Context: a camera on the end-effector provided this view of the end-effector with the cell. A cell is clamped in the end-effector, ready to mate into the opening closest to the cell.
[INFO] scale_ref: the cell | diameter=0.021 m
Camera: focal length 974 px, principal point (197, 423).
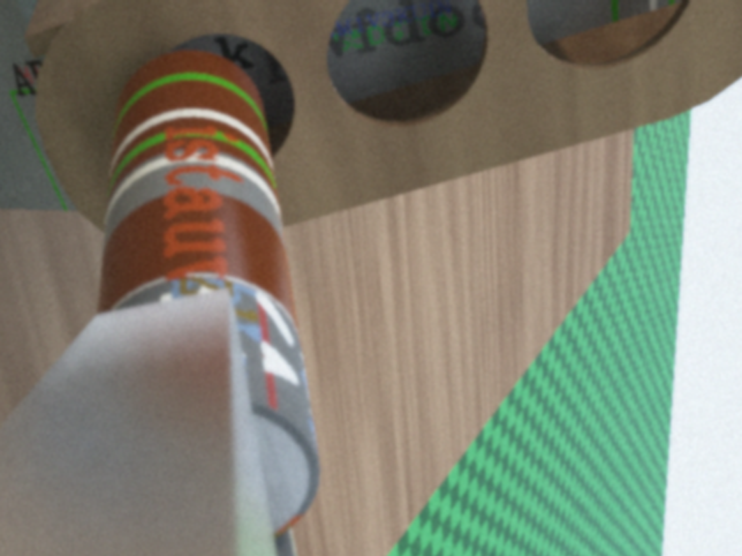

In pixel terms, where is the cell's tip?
(189, 122)
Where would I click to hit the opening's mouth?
(218, 110)
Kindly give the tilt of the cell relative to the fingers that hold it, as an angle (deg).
1.8°
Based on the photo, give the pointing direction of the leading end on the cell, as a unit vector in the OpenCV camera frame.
[-0.02, -0.68, 0.73]
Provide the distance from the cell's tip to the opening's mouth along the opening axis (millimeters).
3 mm
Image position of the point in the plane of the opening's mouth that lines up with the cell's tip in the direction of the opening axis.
(189, 115)
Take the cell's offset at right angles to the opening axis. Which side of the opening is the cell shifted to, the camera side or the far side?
The far side, 1 mm.
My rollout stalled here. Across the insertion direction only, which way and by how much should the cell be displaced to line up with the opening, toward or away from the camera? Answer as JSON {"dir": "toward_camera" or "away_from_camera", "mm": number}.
{"dir": "toward_camera", "mm": 1}
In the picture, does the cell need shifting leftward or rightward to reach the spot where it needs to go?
It needs shifting rightward.
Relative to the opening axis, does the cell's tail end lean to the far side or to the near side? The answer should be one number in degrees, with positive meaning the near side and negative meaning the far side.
-1.3
